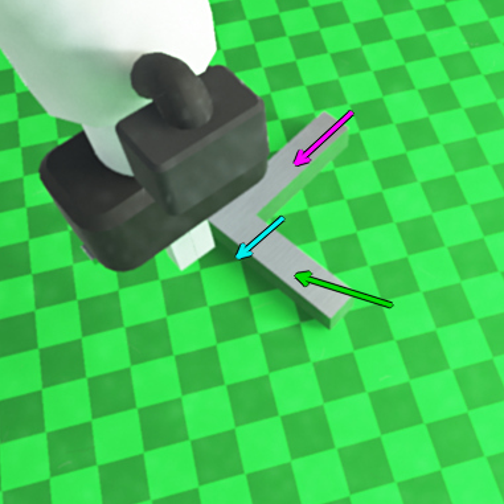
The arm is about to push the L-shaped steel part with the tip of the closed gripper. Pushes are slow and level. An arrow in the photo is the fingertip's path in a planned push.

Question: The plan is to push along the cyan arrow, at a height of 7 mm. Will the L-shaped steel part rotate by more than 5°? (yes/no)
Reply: no
